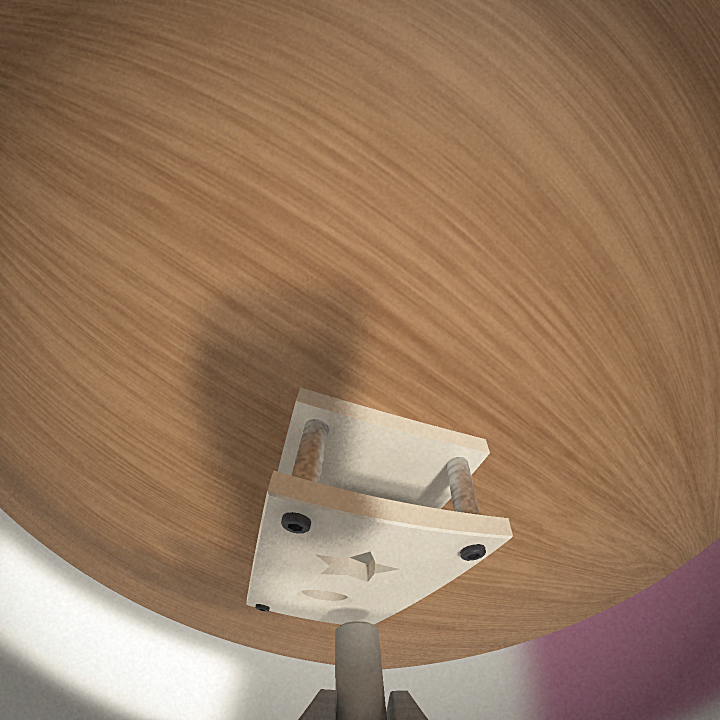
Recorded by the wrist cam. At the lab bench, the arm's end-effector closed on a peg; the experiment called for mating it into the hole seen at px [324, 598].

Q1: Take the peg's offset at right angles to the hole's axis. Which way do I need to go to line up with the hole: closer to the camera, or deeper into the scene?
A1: Closer to the camera.

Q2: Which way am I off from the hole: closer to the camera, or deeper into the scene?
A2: Deeper into the scene.

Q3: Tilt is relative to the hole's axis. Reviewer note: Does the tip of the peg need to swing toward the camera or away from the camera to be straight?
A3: The tip needs to swing 12° toward the camera.

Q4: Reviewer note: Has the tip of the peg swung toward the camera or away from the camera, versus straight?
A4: The tip has swung 12° away from the camera.

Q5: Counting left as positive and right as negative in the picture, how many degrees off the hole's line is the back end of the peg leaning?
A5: -5°

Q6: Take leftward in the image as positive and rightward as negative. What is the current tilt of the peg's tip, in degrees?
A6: 5°

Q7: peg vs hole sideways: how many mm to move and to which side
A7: 9.3 mm, left

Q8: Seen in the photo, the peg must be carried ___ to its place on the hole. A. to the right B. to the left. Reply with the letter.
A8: B

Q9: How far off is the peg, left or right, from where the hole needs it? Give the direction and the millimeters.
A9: 9.3 mm right
